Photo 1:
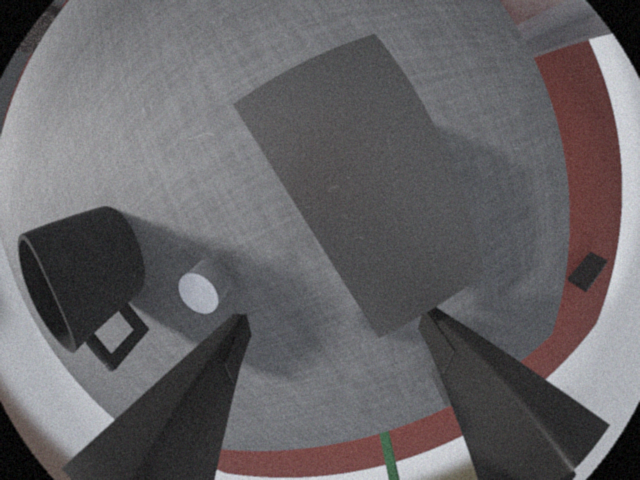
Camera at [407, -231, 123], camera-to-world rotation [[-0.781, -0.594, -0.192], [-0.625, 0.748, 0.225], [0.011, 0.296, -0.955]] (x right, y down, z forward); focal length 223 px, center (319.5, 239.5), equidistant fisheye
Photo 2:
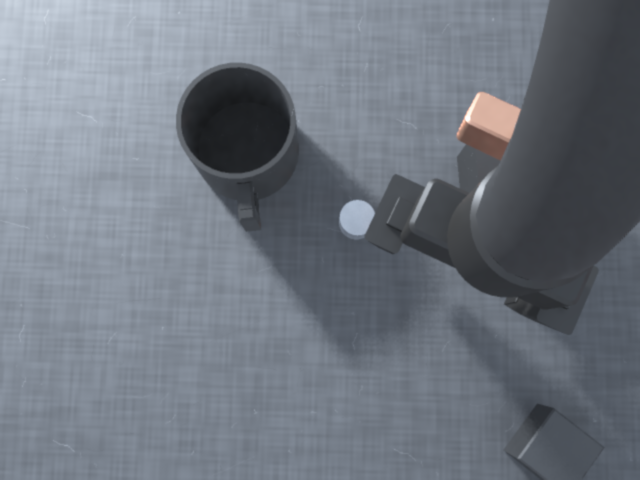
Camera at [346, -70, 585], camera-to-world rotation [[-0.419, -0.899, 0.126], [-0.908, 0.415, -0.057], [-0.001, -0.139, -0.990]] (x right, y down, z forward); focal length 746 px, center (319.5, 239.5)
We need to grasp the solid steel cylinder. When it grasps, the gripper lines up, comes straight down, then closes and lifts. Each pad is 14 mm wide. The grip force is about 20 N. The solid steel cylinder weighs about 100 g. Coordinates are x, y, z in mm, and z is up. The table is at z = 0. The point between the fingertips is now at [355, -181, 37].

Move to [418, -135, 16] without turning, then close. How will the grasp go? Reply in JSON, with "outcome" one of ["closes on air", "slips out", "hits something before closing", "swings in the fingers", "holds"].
{"outcome": "holds"}
